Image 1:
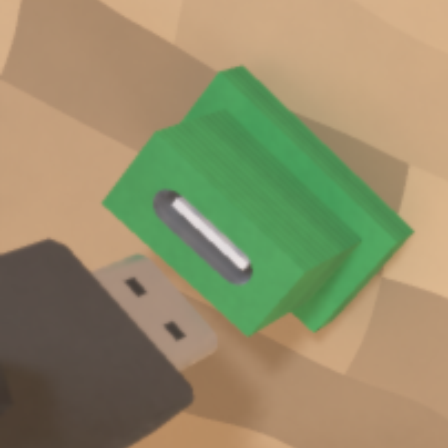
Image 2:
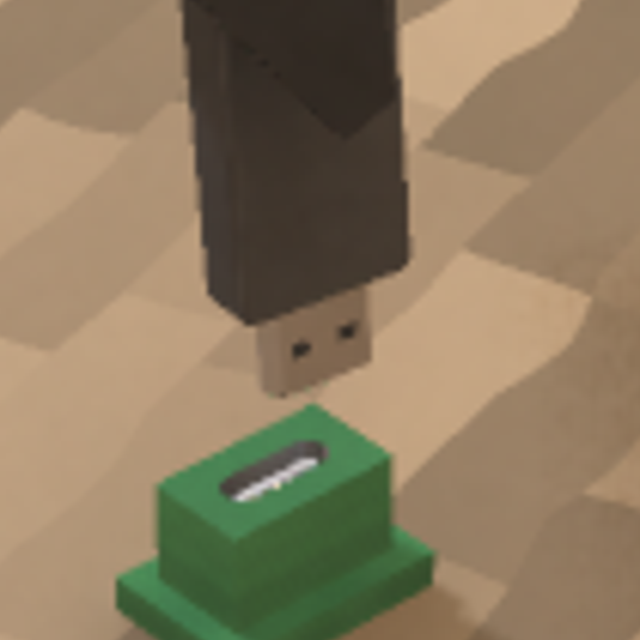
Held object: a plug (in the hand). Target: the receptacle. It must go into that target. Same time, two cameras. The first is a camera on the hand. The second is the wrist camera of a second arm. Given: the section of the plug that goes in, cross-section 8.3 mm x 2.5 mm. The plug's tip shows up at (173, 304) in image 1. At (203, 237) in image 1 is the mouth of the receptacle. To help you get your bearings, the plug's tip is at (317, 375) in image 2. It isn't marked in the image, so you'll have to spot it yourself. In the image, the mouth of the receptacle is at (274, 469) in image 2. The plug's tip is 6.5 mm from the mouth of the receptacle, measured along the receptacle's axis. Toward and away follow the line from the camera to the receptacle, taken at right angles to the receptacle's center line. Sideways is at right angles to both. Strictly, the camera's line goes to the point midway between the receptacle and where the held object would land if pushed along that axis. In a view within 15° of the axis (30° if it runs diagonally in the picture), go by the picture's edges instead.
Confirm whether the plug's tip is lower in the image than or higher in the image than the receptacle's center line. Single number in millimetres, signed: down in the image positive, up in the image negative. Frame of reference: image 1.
+3.2
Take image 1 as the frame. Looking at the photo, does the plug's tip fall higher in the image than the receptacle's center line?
No
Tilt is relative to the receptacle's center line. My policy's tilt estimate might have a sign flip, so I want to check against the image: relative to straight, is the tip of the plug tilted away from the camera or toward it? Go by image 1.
The tip is tilted away from the camera.
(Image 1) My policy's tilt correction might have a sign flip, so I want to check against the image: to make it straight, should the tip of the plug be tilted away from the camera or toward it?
The tip should be tilted toward the camera.
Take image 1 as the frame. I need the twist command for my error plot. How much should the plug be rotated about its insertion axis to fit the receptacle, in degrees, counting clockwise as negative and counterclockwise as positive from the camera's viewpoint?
8°
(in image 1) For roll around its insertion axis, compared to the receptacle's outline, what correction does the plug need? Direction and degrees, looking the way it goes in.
Counterclockwise 8°
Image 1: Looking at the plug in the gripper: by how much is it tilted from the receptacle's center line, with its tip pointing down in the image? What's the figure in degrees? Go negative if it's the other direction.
+2
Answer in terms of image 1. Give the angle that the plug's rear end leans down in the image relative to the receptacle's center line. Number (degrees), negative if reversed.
-2
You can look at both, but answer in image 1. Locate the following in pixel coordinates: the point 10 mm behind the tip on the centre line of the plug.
(73, 351)
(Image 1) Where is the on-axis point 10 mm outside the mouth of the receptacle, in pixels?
(105, 282)
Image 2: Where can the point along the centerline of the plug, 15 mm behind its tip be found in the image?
(302, 175)
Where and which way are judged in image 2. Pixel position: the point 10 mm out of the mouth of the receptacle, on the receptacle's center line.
(273, 346)
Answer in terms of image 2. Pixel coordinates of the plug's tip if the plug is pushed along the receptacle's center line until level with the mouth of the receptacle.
(317, 455)
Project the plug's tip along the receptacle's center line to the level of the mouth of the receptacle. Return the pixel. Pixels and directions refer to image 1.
(232, 274)
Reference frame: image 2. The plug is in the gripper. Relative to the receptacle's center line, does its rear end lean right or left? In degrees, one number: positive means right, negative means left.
-3
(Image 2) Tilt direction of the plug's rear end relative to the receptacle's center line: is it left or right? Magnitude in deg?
3 deg left
